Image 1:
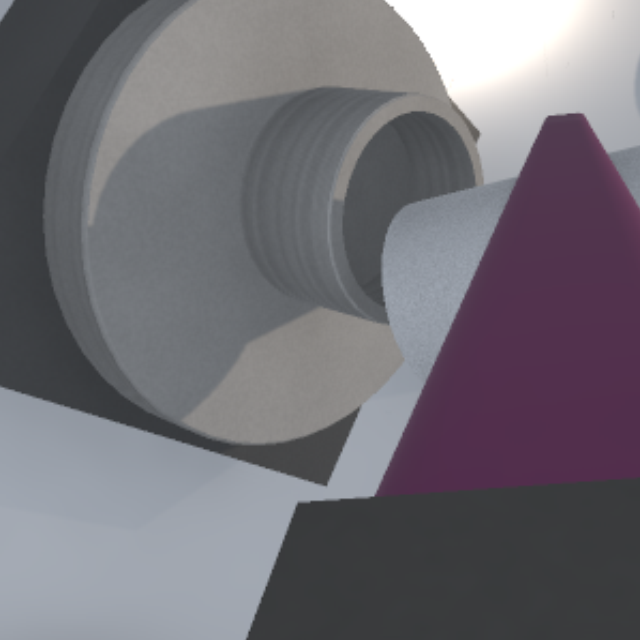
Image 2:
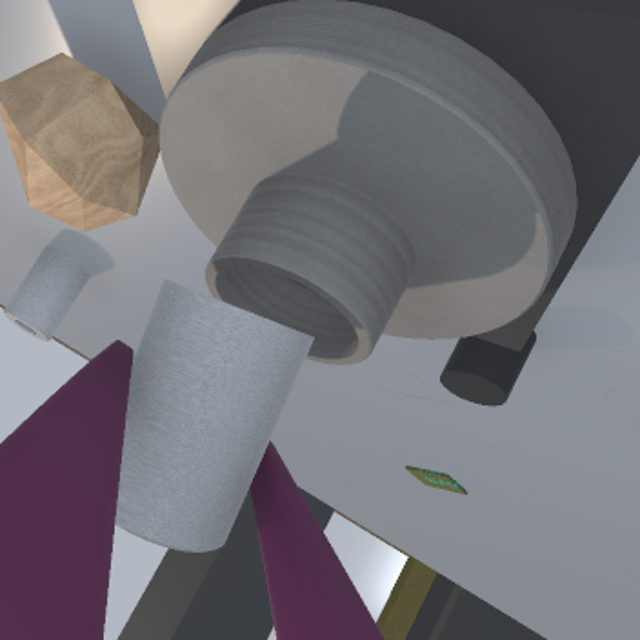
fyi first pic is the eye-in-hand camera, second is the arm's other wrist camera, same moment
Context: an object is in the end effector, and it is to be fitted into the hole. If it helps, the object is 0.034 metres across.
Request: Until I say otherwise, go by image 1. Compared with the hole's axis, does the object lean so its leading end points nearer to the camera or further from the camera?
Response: nearer

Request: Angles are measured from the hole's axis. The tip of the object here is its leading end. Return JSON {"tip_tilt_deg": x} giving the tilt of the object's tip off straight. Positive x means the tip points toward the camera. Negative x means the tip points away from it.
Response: {"tip_tilt_deg": 7}

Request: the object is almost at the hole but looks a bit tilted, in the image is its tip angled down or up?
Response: its tip is angled down.

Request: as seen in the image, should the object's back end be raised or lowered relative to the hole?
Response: it should be lowered.

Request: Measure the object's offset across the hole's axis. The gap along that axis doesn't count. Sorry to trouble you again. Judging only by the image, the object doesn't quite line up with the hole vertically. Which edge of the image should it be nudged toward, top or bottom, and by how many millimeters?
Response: Top, 14.0 mm
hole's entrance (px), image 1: (416, 212)
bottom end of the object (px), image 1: (436, 296)
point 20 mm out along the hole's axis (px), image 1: (506, 228)
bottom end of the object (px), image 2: (238, 307)
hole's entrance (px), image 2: (284, 315)
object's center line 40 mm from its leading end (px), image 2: (171, 475)
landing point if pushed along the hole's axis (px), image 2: (256, 277)
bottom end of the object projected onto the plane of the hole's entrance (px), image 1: (403, 288)

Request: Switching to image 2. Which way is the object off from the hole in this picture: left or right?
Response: left

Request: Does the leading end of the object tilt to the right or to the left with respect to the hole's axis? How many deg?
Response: left, 8°
